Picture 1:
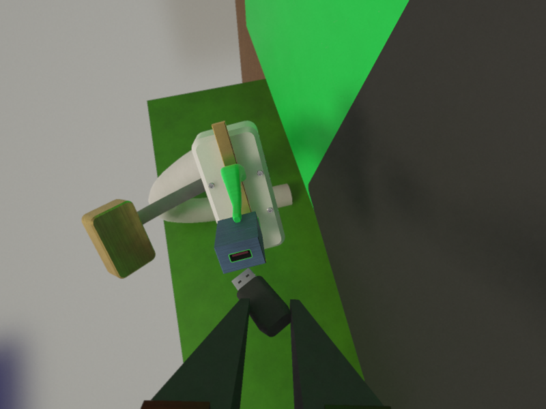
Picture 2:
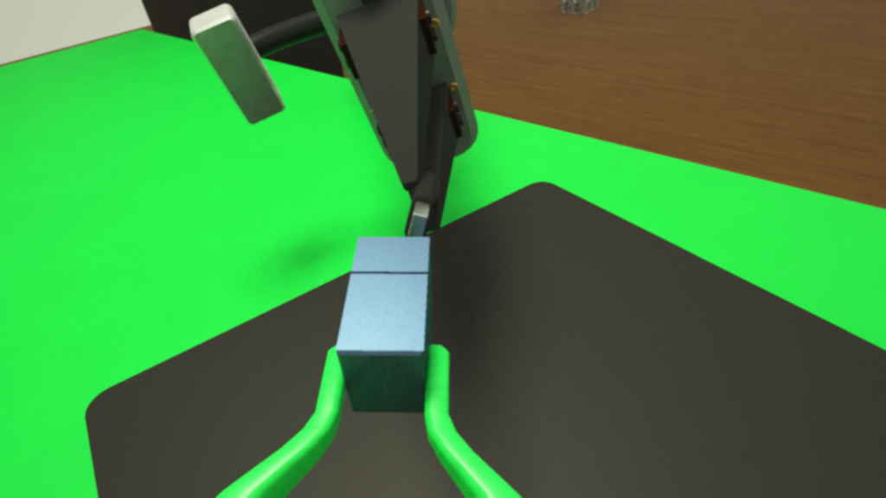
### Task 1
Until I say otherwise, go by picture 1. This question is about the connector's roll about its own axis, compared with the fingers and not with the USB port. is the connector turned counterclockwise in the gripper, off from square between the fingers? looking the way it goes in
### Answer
yes
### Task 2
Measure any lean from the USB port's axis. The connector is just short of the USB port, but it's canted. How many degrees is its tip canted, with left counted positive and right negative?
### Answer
+20°
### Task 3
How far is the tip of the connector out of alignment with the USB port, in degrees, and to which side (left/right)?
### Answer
20 degrees, left
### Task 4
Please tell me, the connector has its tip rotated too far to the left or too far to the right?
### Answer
Too far to the left.
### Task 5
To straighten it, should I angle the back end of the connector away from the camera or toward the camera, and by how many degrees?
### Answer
Away from the camera, 6 degrees
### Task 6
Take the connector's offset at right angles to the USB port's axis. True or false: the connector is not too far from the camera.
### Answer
False
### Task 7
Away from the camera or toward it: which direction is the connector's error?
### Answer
Away from the camera.
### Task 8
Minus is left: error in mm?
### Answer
0.7 mm
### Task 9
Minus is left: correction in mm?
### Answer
-0.7 mm
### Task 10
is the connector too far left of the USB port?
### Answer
no
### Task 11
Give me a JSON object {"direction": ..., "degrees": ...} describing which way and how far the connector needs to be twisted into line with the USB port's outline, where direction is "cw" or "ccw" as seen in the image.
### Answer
{"direction": "cw", "degrees": 15}
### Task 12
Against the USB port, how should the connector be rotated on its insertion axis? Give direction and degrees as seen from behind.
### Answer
Clockwise 15°
